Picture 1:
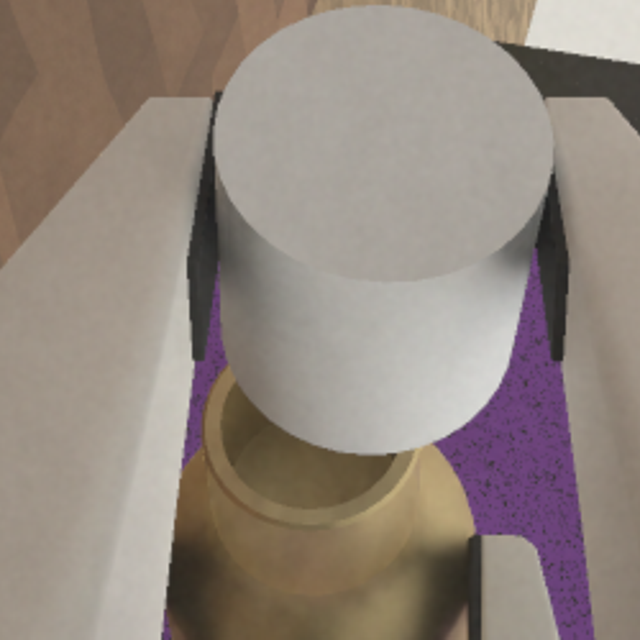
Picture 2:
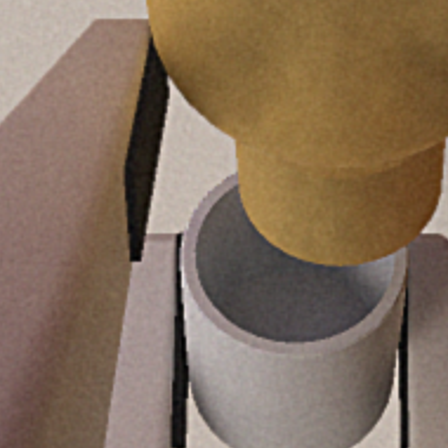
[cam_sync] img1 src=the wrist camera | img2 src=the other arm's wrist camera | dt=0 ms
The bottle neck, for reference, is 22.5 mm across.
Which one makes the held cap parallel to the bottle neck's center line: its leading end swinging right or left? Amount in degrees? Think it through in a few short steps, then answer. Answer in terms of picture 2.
Leading end at (295, 252)
20 mm back along its center line: (292, 333)
If it were straight, that would be at (298, 334)
The difference has a component of 6.2 px left
At about 7.75 px/mm, that's 6.2 / 7.75 = 0.8 mm
Its tail end leans asin(0.8 / 20) = 2° that way, so its leading end points right
So: 2° left
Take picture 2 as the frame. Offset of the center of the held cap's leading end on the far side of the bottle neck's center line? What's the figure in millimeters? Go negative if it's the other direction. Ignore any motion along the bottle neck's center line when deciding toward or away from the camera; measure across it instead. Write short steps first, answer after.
Picture 2: leading end at (295, 252), bottle neck at (340, 179)
Picture 1: leading end at (367, 320), bottle neck at (312, 422)
Let g be the gap along the axis, d the offset away from picture 2's camera, and s the offset to the right in picture 2
s ≈ -5.4 mm
In picture 2 it looks 8.6 mm out along the axis: 0.56 g - 0.83 d - 0.02 s = 8.6
In picture 1 it looks 9.1 mm out along the axis: 0.44 g + 0.89 d + 0.09 s = 9.1
Solving: g = 18.0 mm, d = 1.9 mm
So: +1.9
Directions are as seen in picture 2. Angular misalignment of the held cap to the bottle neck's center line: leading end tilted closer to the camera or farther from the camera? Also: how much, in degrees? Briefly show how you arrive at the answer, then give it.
Leading end at (295, 252)
20 mm back along its center line: (292, 333)
If it were straight, that would be at (298, 334)
The difference has a component of 1.1 px farther from the camera
At about 6.99 px/mm, that's 1.1 / 6.99 = 0.2 mm
Its tail end leans asin(0.2 / 20) = 1° that way, so its leading end points closer to the camera
So: 1° closer
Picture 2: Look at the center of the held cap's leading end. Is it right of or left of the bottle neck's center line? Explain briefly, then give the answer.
Leading end at (295, 252), bottle neck at (340, 179)
Gap along the axis ≈ 18.0 mm
Pushed straight on, it lands at (291, 167)
Its miss has a component of 49.0 px left
Scale that way ≈ 9.0 px/mm
Offset = 49.0 / 9.0 = 5.4 mm
So: Left
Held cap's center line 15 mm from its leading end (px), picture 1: (375, 232)
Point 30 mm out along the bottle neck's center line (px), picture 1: (305, 266)
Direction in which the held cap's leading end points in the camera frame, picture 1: [-0.05, 0.64, 0.77]
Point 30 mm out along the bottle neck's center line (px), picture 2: (341, 314)
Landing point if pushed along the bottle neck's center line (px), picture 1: (366, 408)
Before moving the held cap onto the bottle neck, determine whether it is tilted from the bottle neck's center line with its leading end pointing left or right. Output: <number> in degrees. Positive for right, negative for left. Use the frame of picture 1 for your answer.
-2
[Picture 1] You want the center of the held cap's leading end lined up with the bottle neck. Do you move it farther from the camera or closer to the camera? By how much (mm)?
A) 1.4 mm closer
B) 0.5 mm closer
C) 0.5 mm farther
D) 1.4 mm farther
A
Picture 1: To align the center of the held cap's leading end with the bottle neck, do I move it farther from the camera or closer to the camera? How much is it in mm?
1.4 mm closer
